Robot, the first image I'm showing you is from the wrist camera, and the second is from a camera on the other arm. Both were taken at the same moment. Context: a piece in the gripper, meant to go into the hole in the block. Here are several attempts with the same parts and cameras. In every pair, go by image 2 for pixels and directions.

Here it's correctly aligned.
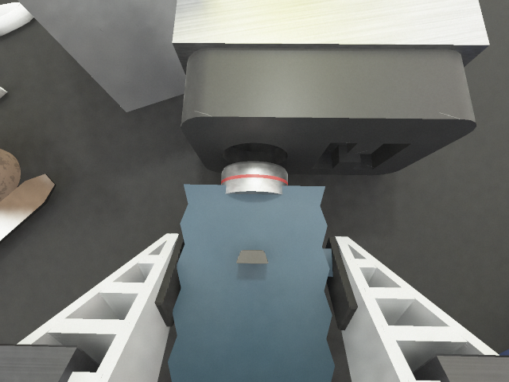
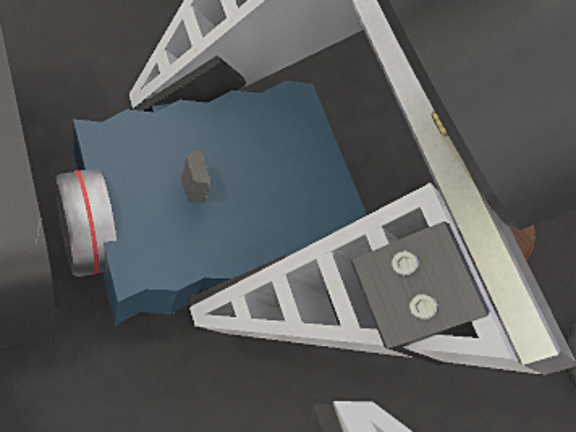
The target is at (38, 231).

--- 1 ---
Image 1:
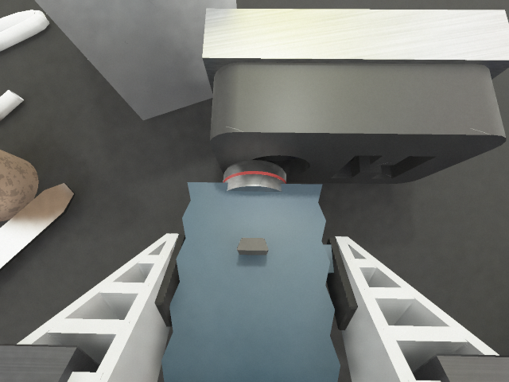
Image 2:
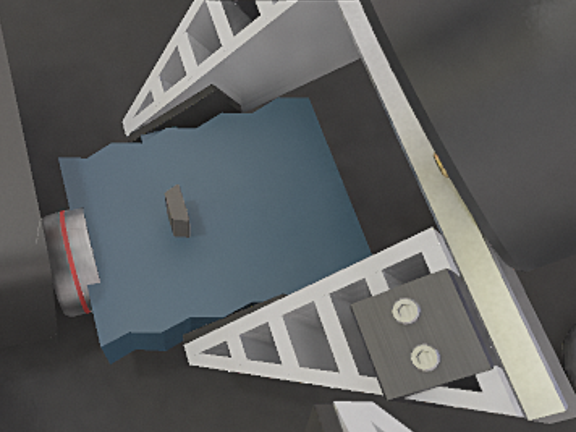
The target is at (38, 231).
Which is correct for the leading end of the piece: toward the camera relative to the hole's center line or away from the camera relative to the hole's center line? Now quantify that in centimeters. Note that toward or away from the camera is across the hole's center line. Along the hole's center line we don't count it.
toward, 0.03 cm
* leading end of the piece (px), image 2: (54, 267)
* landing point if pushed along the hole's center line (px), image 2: (45, 268)
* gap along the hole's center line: 0.21 cm

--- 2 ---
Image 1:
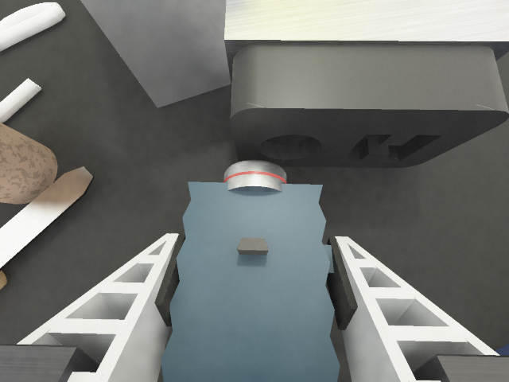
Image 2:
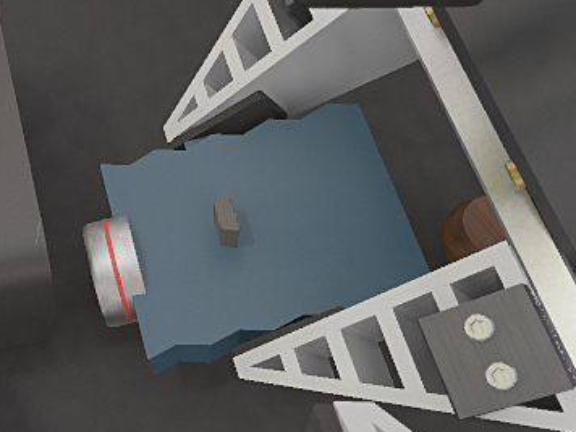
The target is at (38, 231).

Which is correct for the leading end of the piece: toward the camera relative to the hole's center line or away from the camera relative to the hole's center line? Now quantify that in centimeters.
toward, 0.46 cm
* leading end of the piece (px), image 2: (95, 276)
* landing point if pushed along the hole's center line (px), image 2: (49, 285)
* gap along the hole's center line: 1.09 cm
